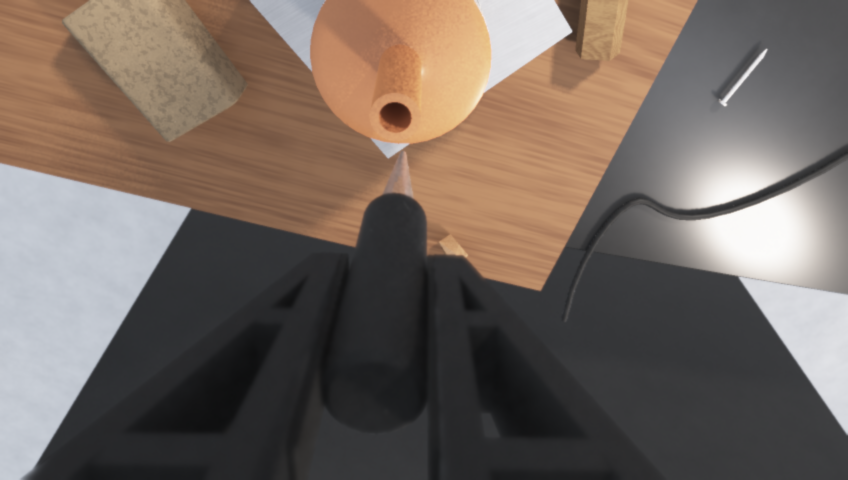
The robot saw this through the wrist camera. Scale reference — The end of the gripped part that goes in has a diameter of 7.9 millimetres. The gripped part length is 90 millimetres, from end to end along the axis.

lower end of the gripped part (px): [402, 154]
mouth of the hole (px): [395, 117]
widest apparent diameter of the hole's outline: 33 px
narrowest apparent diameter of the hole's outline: 31 px
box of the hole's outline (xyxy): [378, 101, 411, 132]
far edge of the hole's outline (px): [394, 132]
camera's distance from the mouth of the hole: 16.8 cm
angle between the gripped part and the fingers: 0 degrees
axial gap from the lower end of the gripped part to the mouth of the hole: 24.6 mm
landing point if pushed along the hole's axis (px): [405, 113]

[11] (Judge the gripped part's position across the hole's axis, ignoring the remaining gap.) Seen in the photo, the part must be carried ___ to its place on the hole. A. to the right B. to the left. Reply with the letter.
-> B

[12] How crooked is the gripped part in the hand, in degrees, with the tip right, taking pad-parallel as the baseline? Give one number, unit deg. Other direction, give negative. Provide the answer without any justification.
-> 0

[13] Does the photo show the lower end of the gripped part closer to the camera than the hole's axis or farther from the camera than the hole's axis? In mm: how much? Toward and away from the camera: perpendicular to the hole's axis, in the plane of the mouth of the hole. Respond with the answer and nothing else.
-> closer, 1.5 mm

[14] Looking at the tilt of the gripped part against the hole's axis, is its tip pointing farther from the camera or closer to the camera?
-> farther

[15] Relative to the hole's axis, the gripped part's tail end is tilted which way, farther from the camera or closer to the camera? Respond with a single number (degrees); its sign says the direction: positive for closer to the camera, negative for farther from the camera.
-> 11
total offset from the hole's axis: 3.2 mm
